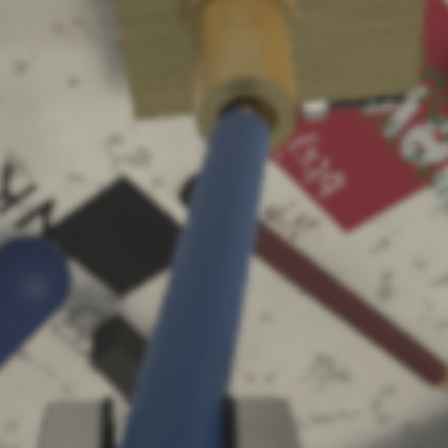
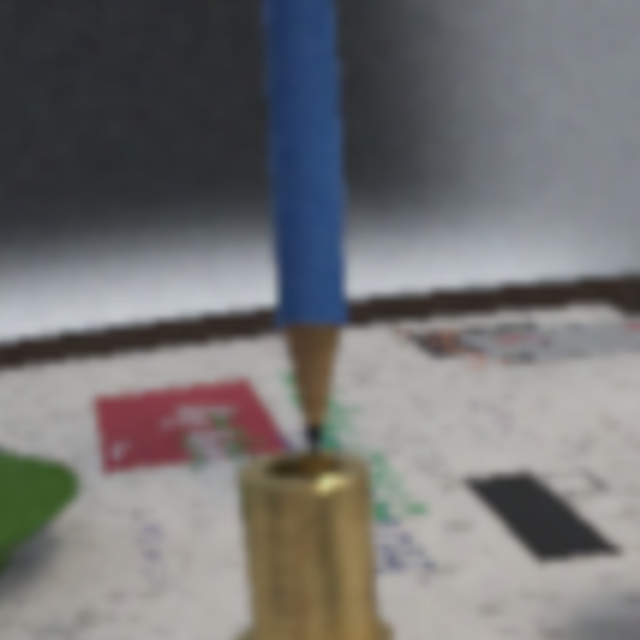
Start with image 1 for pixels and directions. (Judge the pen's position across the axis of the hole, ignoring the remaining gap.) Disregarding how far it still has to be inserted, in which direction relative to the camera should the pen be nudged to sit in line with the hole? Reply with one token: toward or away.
away

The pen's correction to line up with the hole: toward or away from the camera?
Away

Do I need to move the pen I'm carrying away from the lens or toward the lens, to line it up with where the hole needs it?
I need to move it away from the lens.

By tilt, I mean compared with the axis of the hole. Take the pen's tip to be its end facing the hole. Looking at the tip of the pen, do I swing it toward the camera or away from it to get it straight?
Toward

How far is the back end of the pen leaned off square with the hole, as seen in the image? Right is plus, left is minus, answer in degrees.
-6°

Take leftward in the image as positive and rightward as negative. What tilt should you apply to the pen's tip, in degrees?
6°

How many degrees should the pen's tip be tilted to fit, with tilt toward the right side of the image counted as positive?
-6°
